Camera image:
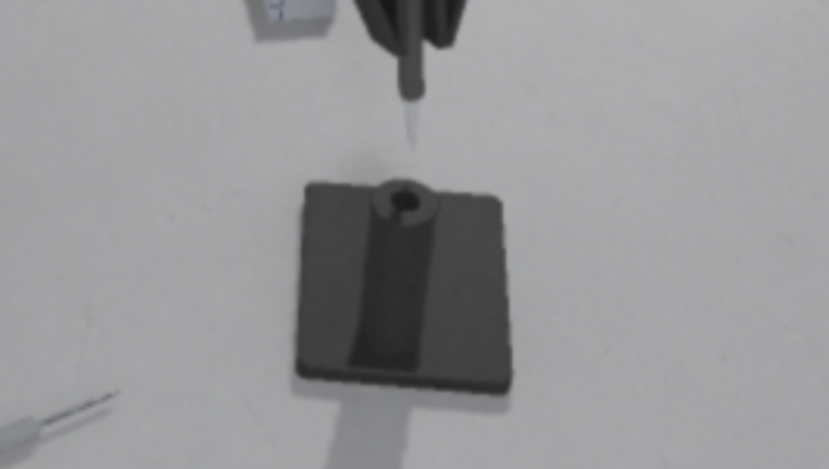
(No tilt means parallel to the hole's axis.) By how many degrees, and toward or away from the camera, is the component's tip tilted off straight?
2 degrees, away from the camera.
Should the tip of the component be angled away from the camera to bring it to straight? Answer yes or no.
no
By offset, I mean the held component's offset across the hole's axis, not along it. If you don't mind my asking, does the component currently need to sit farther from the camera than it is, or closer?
closer
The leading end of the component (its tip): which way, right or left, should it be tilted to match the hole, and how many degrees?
Left, 6°
